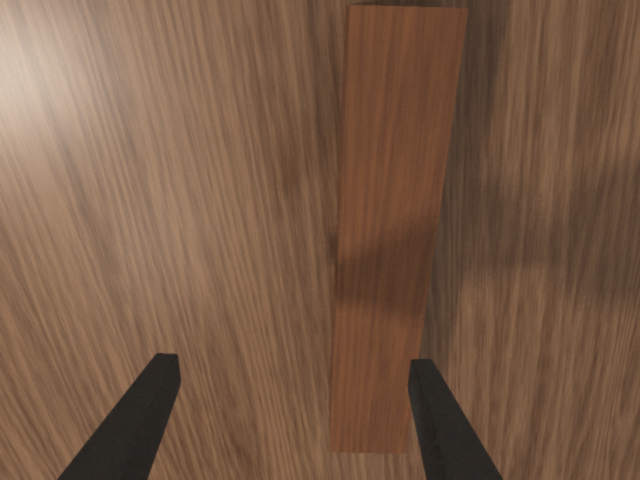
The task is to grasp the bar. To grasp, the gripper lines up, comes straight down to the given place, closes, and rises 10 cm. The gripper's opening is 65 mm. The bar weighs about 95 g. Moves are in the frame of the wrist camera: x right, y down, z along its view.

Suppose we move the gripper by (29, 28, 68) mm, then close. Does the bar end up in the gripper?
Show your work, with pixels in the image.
Open fingertips: (294, 392) and (448, 395)
Their height above the table: 19 mm
Way in: clear.
The fingers overlap it by 10 mm from their tips.
Width at the pads: 31 mm
Once gripped, the pads press on it head-on.
Weight: about 95 g
Center of mass: (379, 259), 62 mm horizontally from the middle of where it's gripped
The pads can hold that.
Answer: Yes.
